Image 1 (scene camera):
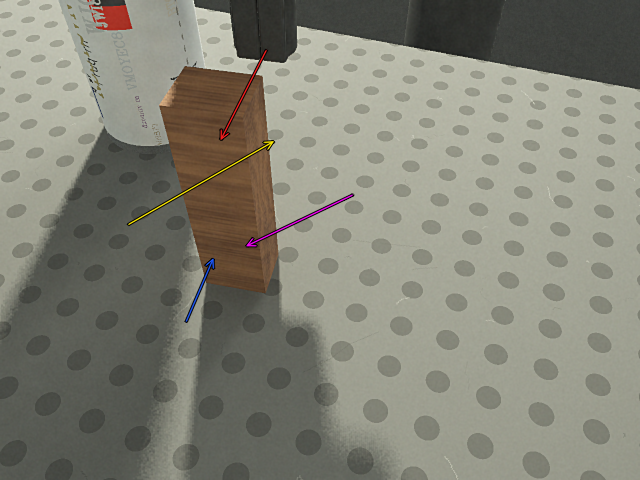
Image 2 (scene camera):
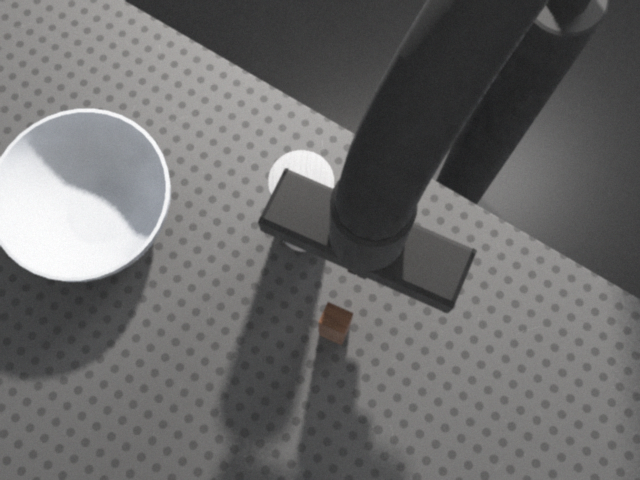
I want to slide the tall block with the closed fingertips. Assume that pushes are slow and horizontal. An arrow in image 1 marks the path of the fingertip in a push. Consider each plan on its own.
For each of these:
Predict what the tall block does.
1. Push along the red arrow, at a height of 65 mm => It starts to tip over.
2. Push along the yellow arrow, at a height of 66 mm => It starts to tip over.
